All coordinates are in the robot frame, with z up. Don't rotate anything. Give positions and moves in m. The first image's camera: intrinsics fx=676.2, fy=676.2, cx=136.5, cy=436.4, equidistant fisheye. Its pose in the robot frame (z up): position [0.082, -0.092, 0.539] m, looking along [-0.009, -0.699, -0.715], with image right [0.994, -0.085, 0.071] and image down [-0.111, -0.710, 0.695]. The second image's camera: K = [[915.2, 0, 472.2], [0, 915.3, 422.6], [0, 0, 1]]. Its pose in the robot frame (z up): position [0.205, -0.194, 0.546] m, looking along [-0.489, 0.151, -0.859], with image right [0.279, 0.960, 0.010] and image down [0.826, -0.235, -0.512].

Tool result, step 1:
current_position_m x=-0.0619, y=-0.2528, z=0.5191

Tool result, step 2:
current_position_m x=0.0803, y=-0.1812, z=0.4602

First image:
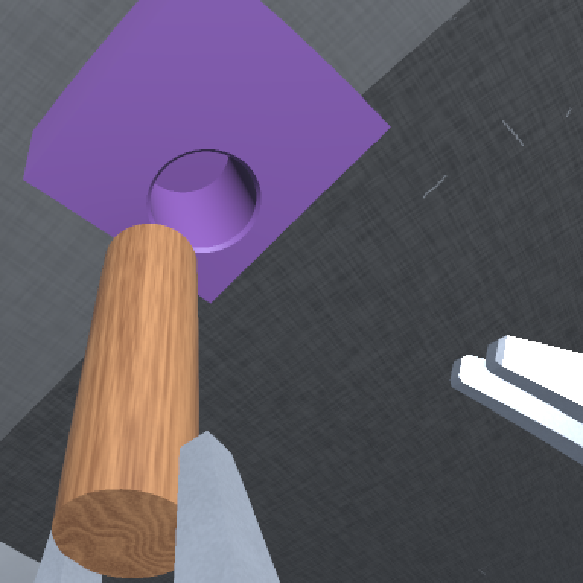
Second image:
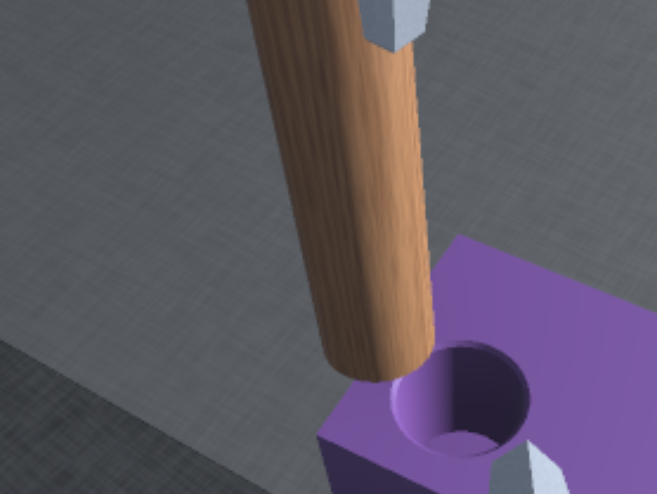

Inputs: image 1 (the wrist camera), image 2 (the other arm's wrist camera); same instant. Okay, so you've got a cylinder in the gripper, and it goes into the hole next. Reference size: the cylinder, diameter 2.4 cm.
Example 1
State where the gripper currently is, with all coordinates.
x=0.0803, y=-0.1812, z=0.4602

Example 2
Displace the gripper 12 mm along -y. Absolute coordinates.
x=0.0803, y=-0.1932, z=0.4602

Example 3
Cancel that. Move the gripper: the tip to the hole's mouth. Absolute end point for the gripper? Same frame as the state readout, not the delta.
x=0.0956, y=-0.1674, z=0.4548
